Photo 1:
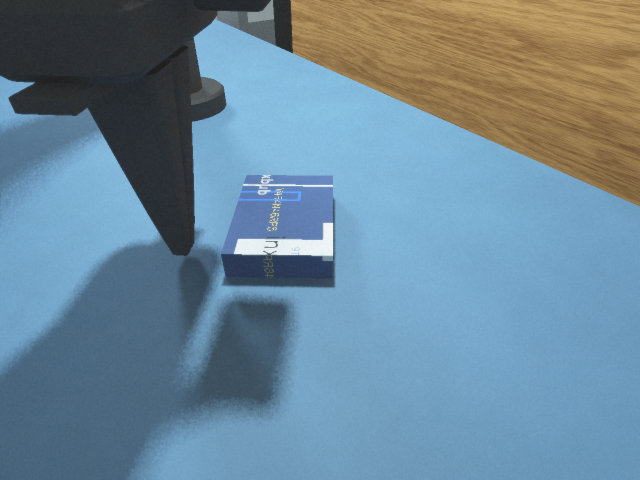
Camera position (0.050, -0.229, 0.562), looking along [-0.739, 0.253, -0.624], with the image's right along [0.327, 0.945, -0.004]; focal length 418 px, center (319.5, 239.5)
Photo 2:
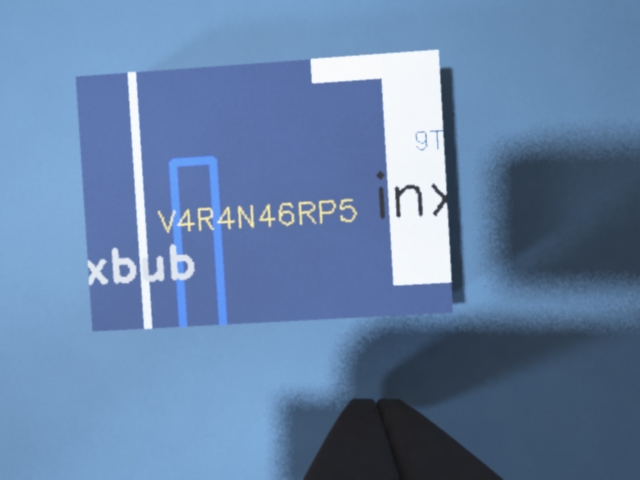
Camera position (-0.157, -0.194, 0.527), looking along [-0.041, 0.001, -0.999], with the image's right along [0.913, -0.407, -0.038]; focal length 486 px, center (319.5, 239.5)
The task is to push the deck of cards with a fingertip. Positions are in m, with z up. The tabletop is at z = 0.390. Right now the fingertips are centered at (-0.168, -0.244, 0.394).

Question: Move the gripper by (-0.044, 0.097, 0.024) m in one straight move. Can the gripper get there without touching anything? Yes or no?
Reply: No
